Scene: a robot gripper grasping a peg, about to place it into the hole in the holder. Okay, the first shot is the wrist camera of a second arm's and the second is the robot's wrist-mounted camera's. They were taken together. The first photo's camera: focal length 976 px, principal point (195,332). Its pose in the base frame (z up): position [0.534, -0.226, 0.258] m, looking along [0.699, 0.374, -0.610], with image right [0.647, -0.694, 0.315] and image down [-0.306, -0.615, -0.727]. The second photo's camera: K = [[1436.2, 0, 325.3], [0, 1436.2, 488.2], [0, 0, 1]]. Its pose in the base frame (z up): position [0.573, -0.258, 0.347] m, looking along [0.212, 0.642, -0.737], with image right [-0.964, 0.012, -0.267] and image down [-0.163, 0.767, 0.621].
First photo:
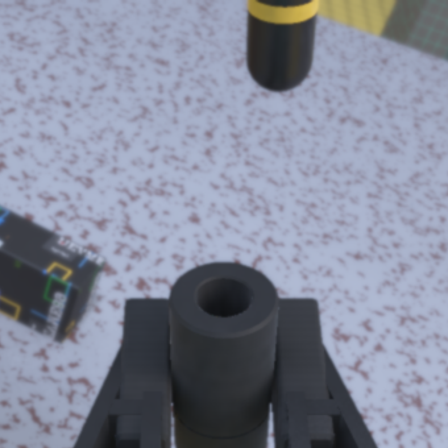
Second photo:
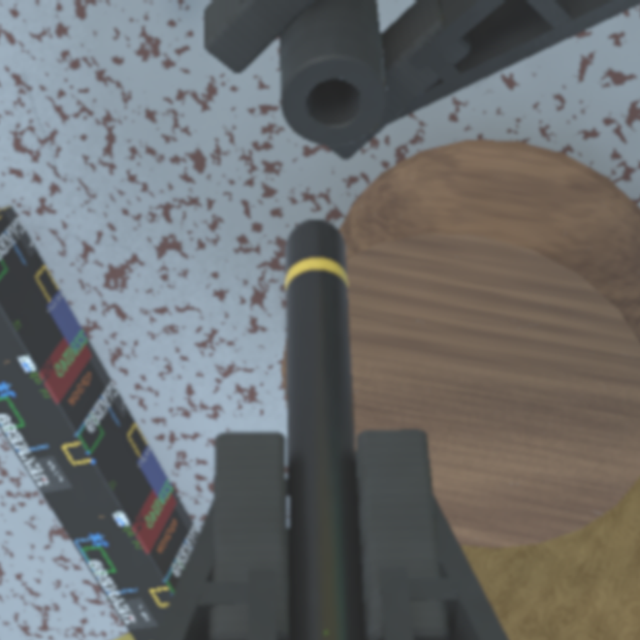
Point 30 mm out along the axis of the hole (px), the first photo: (228,60)
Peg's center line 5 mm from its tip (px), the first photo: (280,38)
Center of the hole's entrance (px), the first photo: (223,295)
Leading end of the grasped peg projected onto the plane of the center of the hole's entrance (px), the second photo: (308,77)
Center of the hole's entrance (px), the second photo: (334,103)
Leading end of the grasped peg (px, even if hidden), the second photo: (314,229)
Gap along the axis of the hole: 27 mm
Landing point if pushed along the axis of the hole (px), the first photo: (264,298)
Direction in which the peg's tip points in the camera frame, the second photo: [-0.02, -0.76, 0.64]

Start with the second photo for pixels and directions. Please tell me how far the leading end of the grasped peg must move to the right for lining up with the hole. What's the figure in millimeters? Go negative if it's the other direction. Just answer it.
3

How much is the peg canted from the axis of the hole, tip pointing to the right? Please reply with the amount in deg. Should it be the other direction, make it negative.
0

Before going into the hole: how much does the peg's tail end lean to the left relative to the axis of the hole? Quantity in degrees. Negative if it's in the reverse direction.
0

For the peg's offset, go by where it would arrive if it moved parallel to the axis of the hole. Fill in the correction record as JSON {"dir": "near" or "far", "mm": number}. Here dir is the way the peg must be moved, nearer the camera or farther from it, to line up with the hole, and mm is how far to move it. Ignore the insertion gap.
{"dir": "far", "mm": 4}

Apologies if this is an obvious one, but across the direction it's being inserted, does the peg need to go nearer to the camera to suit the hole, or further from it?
further
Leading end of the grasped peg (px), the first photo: (277,87)
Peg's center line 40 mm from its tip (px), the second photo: (324,533)
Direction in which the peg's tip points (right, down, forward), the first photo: [0.01, 0.70, 0.71]
